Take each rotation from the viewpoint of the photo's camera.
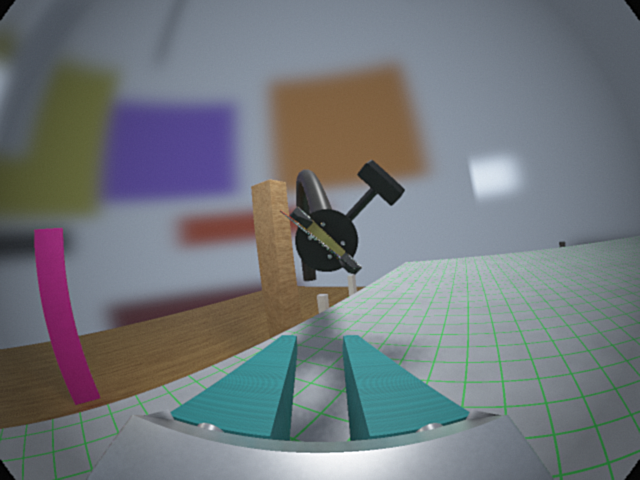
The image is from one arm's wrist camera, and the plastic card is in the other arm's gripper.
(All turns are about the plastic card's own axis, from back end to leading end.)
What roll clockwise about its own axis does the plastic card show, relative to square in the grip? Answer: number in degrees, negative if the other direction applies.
-5
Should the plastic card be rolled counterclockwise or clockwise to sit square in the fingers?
clockwise
